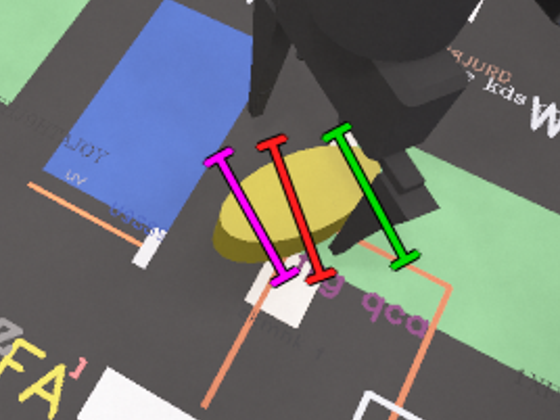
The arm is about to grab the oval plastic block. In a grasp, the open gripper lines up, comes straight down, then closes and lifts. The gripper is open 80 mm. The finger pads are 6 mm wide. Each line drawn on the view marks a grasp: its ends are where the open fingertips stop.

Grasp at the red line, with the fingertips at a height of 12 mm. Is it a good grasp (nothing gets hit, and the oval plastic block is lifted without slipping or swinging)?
Yes
